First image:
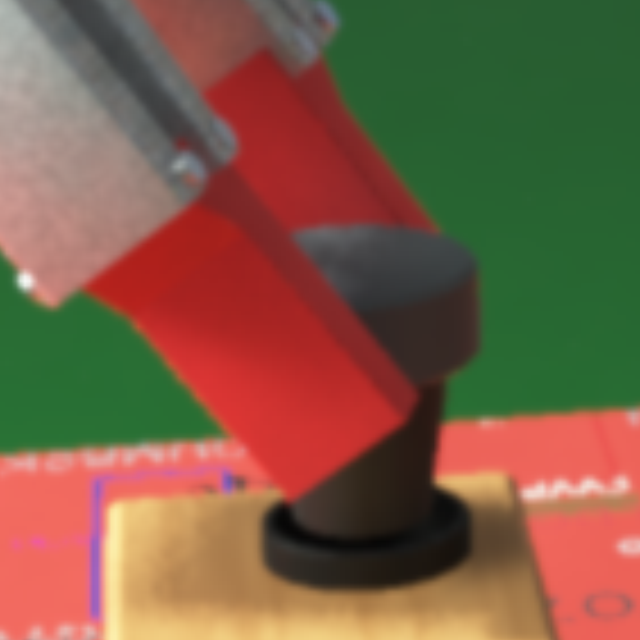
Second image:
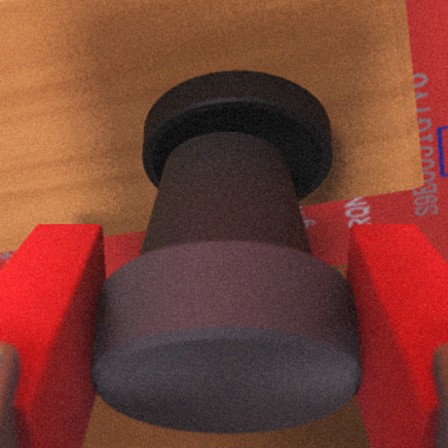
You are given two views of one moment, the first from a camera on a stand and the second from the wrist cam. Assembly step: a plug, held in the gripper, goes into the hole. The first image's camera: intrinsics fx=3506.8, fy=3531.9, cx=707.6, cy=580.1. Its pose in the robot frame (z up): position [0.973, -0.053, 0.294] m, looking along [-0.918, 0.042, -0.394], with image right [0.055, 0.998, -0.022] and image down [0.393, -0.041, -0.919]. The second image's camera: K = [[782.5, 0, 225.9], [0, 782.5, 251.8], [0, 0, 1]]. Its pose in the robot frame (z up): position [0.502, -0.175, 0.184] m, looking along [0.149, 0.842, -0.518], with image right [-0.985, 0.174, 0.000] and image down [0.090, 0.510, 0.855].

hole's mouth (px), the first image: [365, 514]
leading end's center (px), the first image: [363, 510]
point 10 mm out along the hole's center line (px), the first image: [361, 447]
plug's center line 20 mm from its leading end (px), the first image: [354, 374]
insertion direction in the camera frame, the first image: [0.02, 0.92, 0.39]
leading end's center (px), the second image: [226, 171]
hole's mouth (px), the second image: [237, 164]
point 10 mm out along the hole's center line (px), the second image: [237, 218]
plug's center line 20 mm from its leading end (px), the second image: [226, 285]
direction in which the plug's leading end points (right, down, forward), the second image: [0.00, -0.86, 0.52]
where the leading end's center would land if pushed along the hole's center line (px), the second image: [226, 164]
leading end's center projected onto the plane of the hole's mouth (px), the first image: [363, 519]
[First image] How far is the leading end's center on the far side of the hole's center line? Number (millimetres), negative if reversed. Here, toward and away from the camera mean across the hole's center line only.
-1.7
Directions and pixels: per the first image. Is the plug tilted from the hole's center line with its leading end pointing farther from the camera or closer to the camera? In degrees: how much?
0 deg
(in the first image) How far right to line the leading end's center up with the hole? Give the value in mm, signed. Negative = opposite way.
0.3
